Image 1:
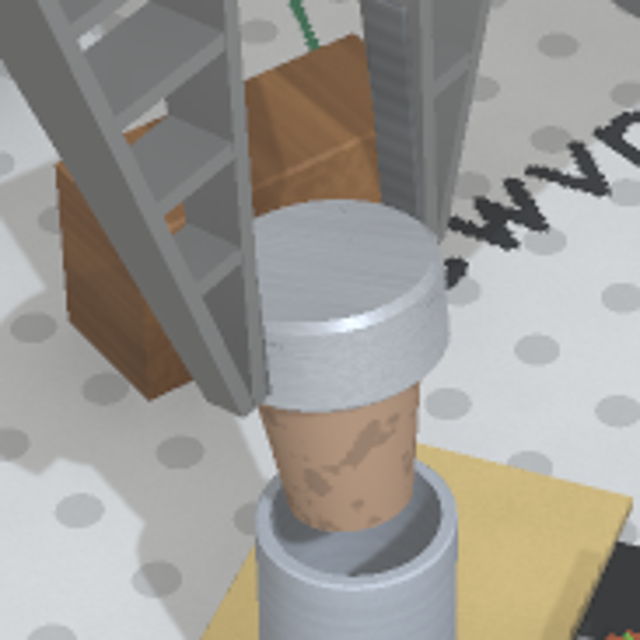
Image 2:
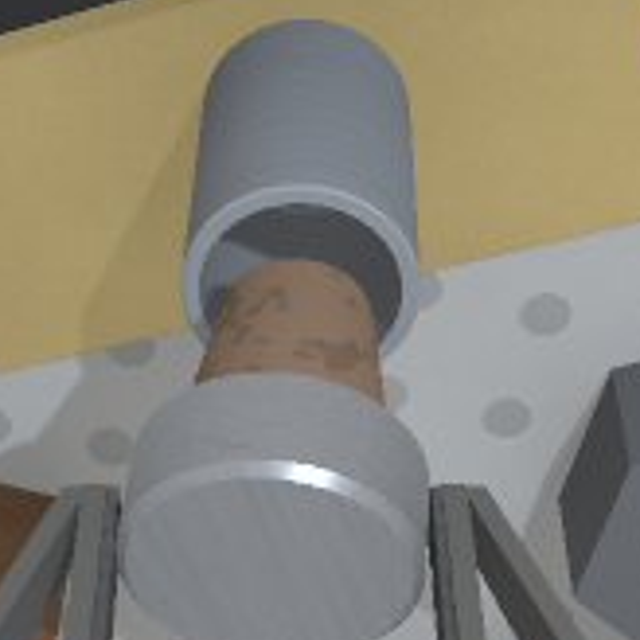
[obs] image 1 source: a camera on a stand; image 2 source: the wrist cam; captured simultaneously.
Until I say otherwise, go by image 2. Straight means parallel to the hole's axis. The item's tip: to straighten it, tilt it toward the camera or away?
Away, by 9°.
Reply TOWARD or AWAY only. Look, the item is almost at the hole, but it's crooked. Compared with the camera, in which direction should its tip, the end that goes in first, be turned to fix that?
AWAY
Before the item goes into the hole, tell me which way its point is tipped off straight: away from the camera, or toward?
Toward
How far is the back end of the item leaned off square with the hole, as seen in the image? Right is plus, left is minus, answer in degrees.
-3°
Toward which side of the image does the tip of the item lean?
Right
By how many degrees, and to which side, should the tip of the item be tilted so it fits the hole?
3° to the left
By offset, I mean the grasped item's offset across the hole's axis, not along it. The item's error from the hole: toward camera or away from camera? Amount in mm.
Away from camera, 0.9 mm.
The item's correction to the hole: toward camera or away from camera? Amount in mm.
Toward camera, 0.9 mm.
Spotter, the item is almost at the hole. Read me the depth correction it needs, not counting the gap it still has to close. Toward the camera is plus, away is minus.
+0.9 mm
